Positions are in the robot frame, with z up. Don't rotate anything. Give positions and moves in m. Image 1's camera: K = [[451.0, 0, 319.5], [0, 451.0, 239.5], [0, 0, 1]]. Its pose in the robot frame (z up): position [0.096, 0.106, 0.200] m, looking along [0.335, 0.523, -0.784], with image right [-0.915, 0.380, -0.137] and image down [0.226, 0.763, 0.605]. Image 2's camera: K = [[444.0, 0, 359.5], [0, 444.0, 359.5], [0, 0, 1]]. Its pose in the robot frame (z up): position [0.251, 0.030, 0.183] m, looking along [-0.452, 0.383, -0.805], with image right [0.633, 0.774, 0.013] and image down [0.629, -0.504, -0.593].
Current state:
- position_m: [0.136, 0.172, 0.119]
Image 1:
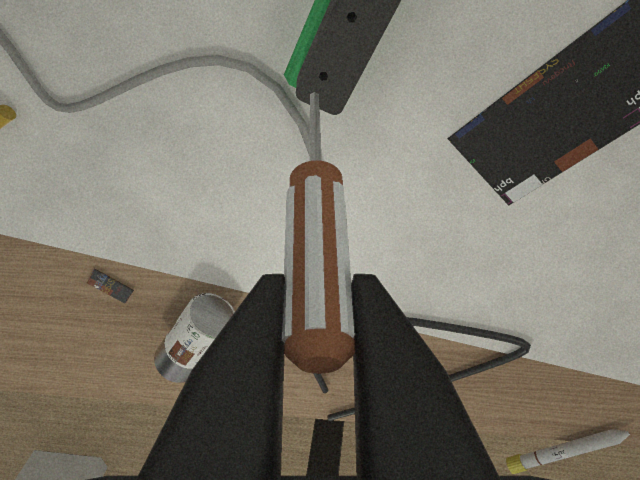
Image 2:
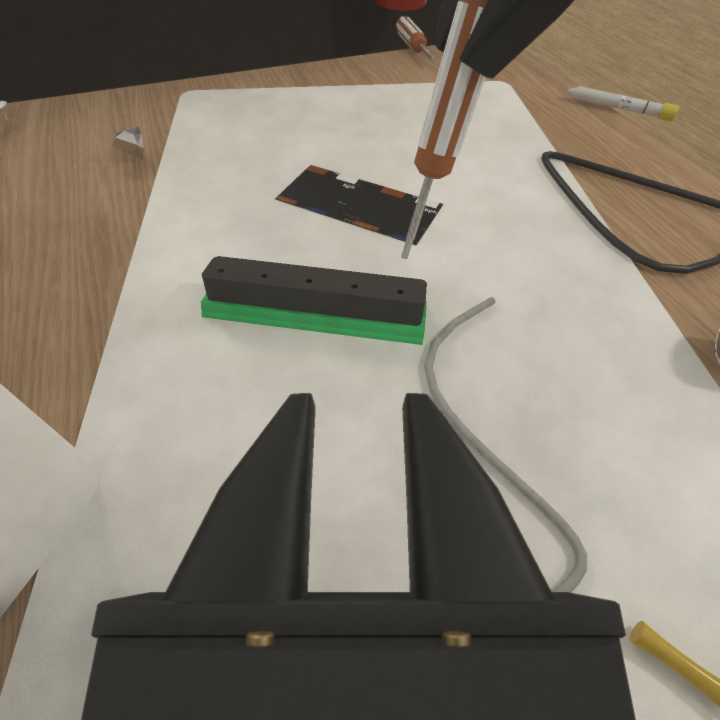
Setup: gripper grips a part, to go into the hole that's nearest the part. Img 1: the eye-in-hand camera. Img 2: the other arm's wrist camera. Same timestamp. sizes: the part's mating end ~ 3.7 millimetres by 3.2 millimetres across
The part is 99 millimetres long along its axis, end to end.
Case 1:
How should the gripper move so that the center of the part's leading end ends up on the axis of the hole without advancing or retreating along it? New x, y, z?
[0.134, 0.175, 0.118]
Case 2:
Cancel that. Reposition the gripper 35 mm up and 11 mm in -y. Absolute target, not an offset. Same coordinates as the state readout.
[0.136, 0.161, 0.154]
